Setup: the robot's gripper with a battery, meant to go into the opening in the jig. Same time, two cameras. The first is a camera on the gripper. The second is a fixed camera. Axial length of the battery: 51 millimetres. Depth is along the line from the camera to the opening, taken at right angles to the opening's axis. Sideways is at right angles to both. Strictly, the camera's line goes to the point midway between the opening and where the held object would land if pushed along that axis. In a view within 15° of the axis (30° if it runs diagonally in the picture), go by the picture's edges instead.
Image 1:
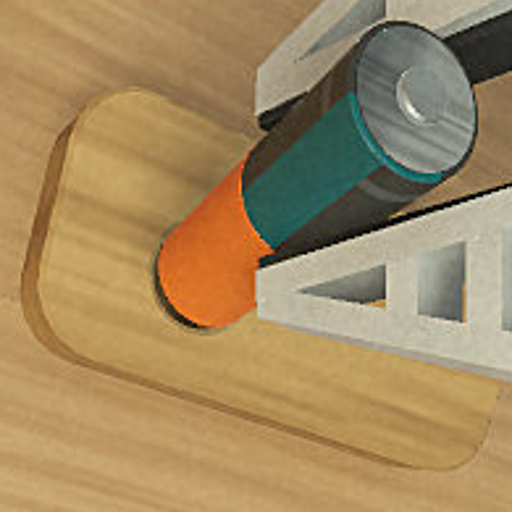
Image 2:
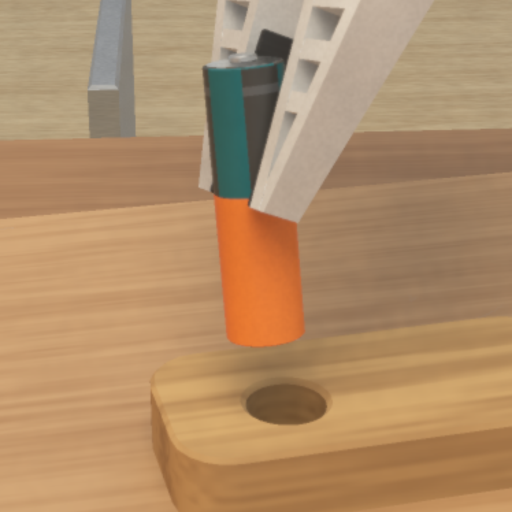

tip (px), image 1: (207, 275)
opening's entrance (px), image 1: (202, 277)
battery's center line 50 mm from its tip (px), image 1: (417, 100)
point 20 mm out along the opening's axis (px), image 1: (256, 261)
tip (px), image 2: (265, 335)
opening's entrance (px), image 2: (286, 400)
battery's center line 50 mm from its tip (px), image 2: (242, 61)
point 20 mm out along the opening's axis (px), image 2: (287, 306)
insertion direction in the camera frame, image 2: [0.02, 0.91, 0.41]
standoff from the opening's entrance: 16 mm
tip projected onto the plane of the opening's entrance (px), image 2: (265, 412)
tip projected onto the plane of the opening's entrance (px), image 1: (167, 287)
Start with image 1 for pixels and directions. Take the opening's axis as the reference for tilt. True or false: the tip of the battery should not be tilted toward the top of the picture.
False
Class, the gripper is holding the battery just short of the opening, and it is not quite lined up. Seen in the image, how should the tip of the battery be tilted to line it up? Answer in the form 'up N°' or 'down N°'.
up 10.6°
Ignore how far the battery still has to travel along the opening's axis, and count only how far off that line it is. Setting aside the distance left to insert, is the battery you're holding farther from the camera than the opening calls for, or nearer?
Nearer
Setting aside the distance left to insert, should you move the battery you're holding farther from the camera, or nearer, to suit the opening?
Farther
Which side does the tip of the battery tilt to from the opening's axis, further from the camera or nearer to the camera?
nearer
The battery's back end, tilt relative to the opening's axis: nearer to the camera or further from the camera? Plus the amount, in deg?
further, 4.9°
